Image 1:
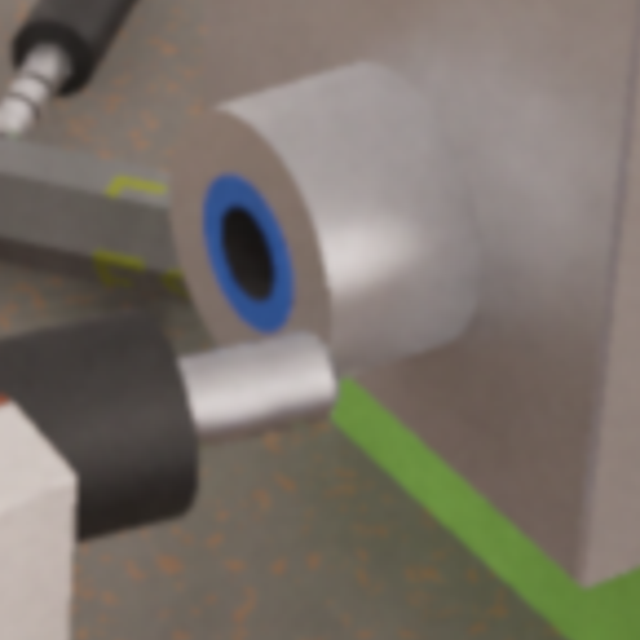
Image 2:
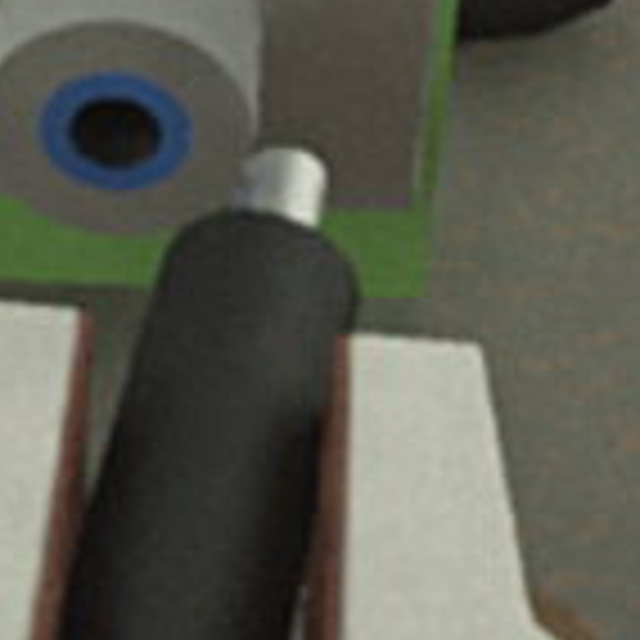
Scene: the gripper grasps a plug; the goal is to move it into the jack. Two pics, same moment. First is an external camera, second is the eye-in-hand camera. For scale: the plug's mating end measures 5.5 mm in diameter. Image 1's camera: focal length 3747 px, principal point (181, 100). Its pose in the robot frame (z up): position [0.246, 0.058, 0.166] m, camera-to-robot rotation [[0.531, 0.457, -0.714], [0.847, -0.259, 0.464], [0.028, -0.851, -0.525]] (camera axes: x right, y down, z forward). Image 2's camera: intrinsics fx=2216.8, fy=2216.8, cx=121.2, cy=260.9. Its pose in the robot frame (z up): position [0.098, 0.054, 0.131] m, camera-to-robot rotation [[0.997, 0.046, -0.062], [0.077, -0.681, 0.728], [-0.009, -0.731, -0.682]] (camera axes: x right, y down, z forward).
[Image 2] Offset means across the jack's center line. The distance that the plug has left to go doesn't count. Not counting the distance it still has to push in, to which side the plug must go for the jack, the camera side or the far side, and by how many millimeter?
To the camera side, 0.7 mm.
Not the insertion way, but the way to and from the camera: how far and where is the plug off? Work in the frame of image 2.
0.7 mm too far from the camera
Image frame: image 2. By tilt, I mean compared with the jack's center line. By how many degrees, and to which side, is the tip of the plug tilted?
8° to the right
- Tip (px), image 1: (325, 373)
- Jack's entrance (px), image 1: (247, 253)
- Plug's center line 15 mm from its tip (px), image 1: (91, 428)
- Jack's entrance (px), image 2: (115, 132)
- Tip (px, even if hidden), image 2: (287, 173)
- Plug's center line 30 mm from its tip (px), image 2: (201, 514)
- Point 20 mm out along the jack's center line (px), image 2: (88, 349)
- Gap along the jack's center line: 1.9 mm
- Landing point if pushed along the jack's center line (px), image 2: (288, 154)
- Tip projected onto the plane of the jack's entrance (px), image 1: (351, 364)
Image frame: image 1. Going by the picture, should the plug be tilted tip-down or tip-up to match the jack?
tip-up
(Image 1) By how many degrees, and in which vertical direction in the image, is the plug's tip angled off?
6° down
